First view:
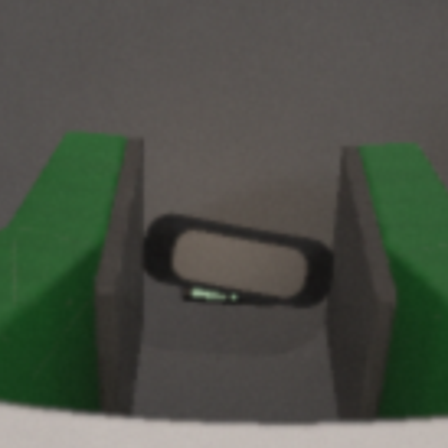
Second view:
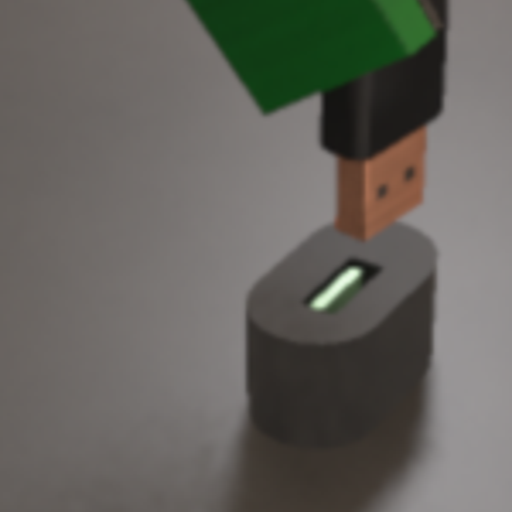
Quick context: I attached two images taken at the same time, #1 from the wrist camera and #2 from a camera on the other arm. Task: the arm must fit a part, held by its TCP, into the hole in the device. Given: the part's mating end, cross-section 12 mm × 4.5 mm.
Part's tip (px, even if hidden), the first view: (232, 254)
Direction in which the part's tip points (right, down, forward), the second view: [0.02, 0.84, 0.54]
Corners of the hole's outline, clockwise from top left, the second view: (299, 303), (350, 256), (385, 267), (334, 315)
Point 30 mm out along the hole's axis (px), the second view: (347, 71)
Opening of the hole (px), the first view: (229, 286)
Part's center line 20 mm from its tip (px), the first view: (236, 259)
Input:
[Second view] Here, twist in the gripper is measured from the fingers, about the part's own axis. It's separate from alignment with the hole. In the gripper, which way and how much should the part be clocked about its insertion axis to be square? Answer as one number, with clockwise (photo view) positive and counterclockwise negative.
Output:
-9°
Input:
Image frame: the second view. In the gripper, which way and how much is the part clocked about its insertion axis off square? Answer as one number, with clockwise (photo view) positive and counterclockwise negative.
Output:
9°
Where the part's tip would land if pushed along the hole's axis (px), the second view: (377, 296)
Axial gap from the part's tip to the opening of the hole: 11.6 mm
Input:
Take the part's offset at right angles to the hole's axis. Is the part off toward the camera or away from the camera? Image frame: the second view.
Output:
toward the camera
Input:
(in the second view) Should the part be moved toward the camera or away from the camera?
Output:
away from the camera
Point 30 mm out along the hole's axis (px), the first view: (234, 304)
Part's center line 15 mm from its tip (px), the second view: (383, 107)
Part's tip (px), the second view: (379, 216)
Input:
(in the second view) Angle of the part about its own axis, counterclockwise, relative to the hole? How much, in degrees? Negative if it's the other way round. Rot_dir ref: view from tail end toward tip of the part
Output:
-8
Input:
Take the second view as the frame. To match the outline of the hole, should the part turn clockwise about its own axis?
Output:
No
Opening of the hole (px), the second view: (342, 285)
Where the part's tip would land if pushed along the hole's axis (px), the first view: (230, 252)
